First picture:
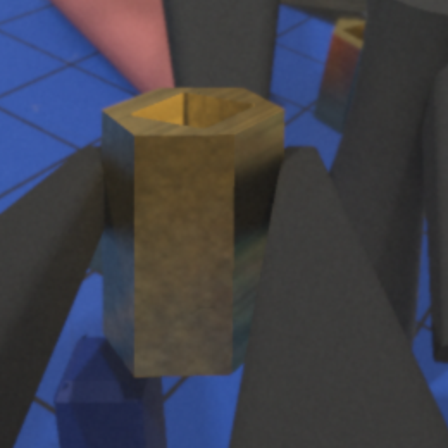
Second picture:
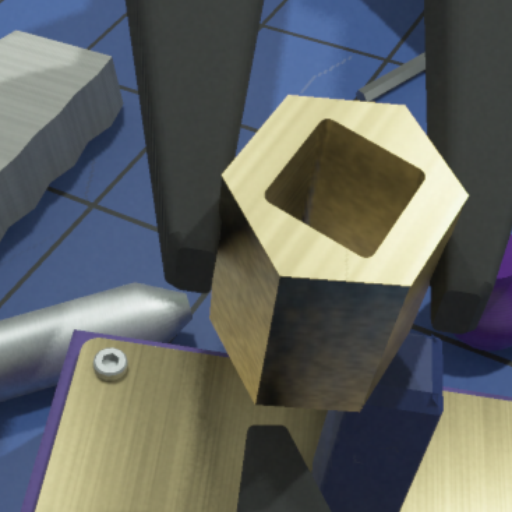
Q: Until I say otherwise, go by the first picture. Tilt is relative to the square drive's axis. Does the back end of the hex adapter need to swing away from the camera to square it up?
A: No

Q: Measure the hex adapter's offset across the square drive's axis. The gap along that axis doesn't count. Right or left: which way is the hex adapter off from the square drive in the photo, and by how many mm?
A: Right, 12.4 mm

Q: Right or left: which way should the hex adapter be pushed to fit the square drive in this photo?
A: It should be pushed to the left.

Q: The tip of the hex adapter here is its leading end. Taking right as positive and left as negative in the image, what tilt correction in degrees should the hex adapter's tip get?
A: 4°

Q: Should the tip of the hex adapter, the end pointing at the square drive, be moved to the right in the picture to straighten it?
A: Yes

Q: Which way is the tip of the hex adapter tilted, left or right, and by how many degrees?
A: Left, 4 degrees

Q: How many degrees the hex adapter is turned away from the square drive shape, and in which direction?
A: 26° clockwise

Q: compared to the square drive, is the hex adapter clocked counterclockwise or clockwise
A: clockwise
